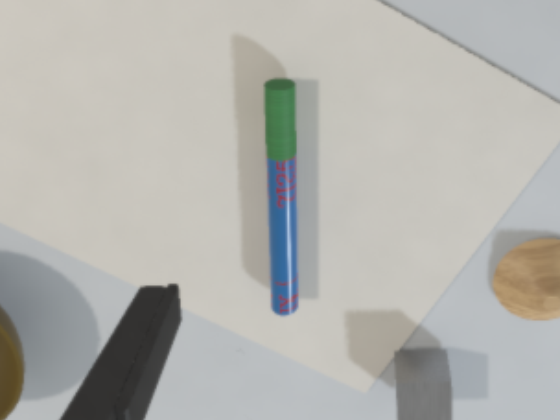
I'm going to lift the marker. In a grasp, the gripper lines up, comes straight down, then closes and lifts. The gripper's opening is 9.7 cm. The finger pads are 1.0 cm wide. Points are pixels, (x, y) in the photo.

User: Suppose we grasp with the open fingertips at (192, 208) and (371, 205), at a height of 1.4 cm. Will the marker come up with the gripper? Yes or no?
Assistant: No
